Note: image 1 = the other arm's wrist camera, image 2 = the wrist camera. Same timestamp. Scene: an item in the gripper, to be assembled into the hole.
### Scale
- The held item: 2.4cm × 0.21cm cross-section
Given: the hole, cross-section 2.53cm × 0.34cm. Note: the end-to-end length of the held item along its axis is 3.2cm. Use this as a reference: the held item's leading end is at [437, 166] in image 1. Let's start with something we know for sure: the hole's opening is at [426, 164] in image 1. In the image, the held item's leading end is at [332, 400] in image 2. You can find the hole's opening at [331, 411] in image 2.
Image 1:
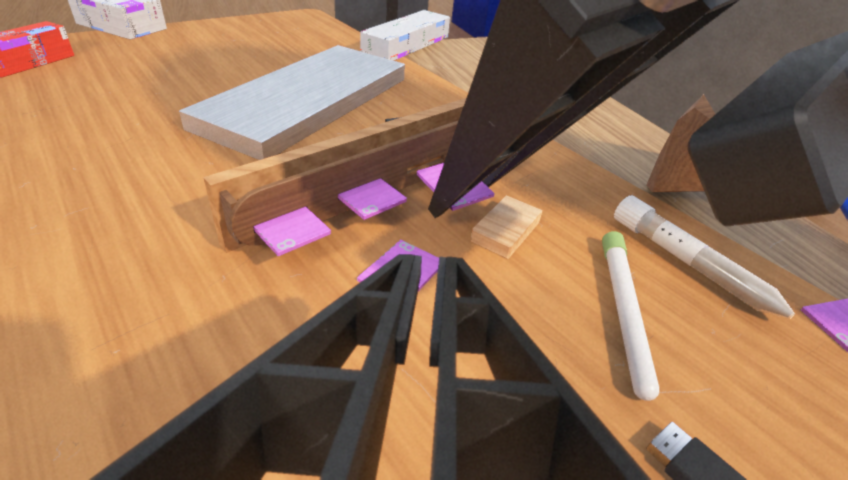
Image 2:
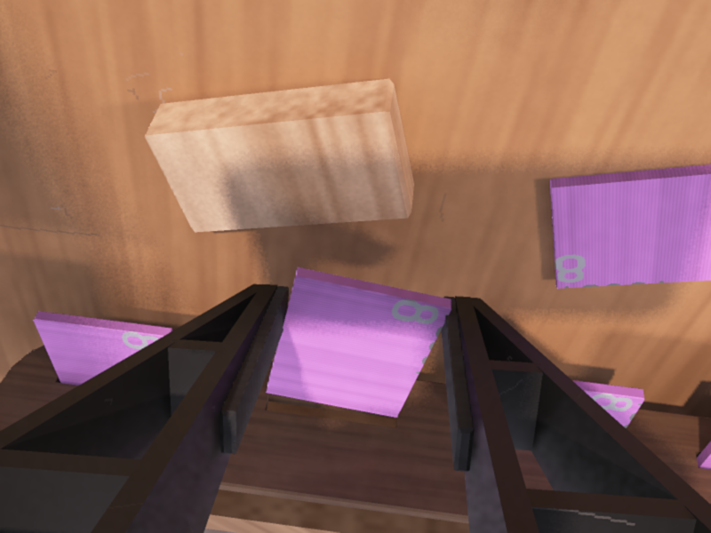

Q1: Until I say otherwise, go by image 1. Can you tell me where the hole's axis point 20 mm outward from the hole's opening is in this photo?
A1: [452, 181]

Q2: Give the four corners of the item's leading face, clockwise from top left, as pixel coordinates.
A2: [416, 170], [457, 159], [456, 162], [416, 174]

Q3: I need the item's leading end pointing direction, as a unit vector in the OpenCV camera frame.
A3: [-0.52, -0.61, 0.60]

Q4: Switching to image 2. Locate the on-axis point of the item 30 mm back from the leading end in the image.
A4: [371, 296]

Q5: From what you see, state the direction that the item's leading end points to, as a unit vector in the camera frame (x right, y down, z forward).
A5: [-0.22, 0.66, 0.72]

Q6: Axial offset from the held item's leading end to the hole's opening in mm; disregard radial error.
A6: 8.4 mm

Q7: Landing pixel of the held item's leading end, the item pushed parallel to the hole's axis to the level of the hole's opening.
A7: [331, 424]

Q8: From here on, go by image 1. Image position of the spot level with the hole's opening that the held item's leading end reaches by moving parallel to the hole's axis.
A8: [426, 159]

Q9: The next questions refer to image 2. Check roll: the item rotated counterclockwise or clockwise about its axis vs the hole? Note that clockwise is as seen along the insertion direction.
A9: counterclockwise

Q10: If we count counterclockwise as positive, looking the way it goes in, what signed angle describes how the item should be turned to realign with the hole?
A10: -2.3°

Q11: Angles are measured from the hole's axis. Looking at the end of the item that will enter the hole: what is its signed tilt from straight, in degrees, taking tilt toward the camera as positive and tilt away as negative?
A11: 1.6°

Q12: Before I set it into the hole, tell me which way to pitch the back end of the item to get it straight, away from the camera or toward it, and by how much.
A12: Toward the camera by 1.6°

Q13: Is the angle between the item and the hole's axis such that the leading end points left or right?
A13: left

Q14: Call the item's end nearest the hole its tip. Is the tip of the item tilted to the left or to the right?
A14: The tip is tilted to the left.

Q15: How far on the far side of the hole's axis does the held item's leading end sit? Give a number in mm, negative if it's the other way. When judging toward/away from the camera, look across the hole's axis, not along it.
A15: -2.8

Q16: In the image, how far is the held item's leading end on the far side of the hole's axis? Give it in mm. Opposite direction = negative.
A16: -2.8

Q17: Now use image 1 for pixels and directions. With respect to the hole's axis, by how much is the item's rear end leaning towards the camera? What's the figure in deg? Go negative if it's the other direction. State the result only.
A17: 5.8

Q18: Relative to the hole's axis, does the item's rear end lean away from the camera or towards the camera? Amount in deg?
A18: towards, 5.8°
